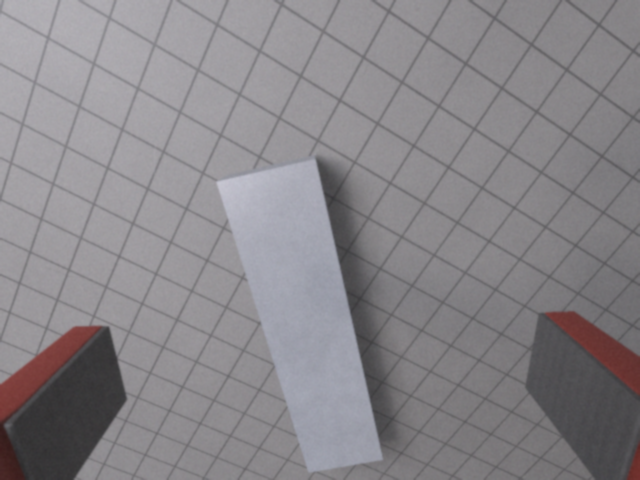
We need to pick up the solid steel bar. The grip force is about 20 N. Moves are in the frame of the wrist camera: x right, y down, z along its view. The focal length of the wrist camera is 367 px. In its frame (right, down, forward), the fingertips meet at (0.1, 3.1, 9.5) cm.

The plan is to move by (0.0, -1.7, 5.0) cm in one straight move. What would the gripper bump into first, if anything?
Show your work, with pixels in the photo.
Path of the gripper's tip: (324, 357) to (322, 273)
Height above the table: 9.4 cm to 4.1 cm
Nothing is in the way.
Answer: Nothing

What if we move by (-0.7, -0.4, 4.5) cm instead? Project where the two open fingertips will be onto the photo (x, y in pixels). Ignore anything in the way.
(164, 313) and (444, 305)

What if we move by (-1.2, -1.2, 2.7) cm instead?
(126, 301) and (447, 291)

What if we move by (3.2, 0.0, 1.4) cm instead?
(253, 347) and (612, 336)

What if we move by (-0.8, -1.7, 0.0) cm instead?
(88, 299) and (499, 286)

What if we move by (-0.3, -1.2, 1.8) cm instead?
(141, 304) and (488, 294)

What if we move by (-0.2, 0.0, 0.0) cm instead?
(112, 363) and (523, 351)
